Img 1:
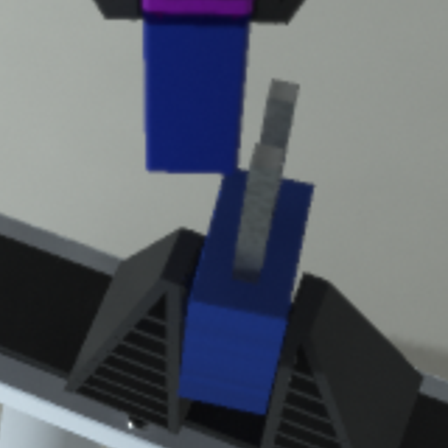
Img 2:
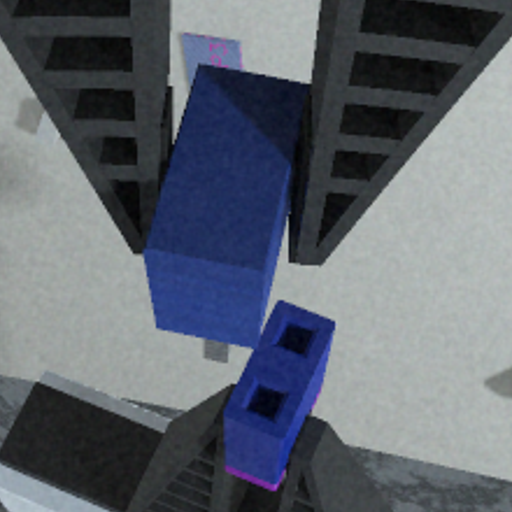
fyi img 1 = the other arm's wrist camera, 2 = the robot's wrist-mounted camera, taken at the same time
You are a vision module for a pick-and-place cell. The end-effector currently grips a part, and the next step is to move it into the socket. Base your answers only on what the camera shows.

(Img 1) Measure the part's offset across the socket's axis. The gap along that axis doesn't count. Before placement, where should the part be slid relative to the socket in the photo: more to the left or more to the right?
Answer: It should be slid more to the left.
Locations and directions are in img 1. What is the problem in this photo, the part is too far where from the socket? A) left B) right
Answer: B
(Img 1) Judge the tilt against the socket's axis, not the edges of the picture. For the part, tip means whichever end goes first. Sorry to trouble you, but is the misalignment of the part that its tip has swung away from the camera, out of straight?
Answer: Yes
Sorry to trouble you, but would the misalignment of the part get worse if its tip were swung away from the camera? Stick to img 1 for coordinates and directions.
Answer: Yes
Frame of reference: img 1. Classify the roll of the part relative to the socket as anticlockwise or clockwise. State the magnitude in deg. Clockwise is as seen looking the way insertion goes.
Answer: anticlockwise, 11°
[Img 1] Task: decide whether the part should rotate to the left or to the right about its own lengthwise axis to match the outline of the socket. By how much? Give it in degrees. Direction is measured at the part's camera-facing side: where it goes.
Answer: right, 11°
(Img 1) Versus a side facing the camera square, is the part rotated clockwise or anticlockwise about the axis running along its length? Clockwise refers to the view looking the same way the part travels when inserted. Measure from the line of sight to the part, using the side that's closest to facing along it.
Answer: anticlockwise
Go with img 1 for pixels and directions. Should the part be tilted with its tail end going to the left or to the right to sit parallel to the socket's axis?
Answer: right
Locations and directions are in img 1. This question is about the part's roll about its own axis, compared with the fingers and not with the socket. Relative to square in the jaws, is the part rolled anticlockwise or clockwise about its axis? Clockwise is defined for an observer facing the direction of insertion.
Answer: clockwise
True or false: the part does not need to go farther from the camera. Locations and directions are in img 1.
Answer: True
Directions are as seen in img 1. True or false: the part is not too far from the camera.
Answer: False
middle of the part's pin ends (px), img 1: [275, 122]
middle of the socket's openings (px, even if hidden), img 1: [193, 97]
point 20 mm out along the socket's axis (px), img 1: [190, 199]
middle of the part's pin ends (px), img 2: [227, 313]
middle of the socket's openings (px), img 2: [280, 367]
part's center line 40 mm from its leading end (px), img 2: [229, 186]
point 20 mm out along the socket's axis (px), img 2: [288, 306]
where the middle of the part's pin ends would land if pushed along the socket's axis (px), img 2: [227, 332]
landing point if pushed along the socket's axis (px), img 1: [280, 87]
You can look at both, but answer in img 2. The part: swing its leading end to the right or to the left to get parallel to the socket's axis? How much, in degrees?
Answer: right, 1°
